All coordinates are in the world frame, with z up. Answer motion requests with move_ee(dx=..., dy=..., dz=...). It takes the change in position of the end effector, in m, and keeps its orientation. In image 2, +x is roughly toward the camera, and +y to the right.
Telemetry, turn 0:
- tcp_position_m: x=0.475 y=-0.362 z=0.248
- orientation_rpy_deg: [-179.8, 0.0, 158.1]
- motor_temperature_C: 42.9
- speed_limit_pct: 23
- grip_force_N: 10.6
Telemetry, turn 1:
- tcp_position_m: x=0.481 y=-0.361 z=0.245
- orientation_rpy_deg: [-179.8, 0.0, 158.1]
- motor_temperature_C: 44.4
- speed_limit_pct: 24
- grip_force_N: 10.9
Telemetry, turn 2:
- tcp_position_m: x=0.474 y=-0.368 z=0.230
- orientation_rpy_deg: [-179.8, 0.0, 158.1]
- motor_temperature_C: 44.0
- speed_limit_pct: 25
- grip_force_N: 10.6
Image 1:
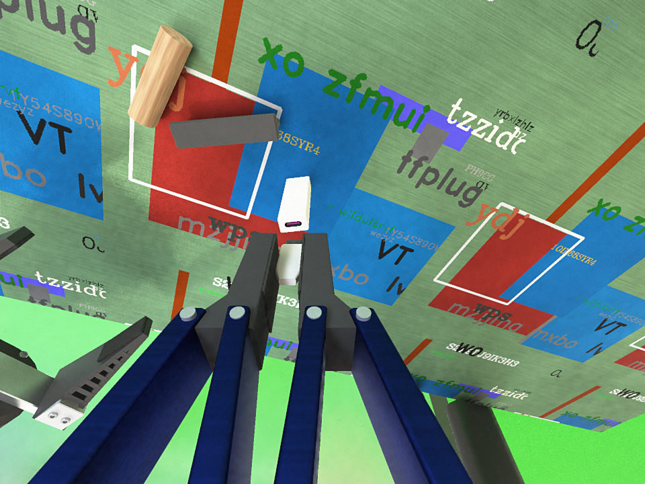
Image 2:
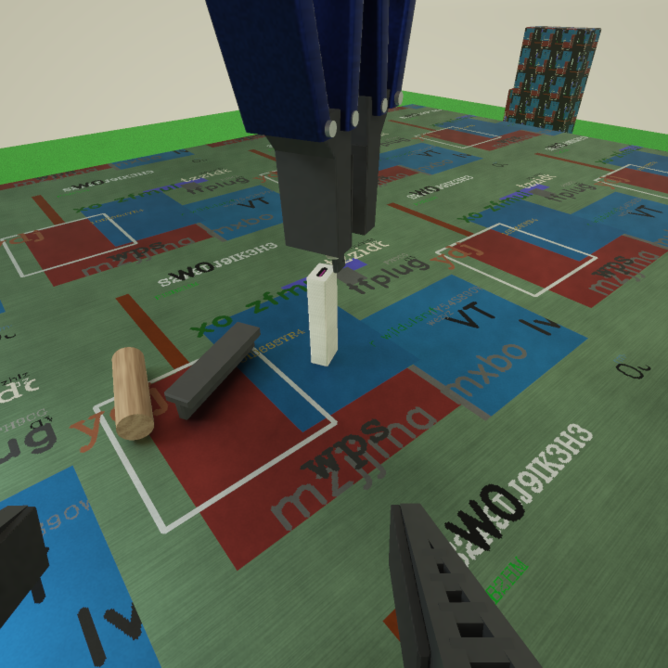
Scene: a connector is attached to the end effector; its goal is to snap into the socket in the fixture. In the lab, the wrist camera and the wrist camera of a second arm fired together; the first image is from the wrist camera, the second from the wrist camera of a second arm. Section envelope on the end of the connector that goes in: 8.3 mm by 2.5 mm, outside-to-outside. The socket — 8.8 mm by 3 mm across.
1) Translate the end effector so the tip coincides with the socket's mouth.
move_ee(dx=-0.003, dy=-0.008, dz=-0.003)
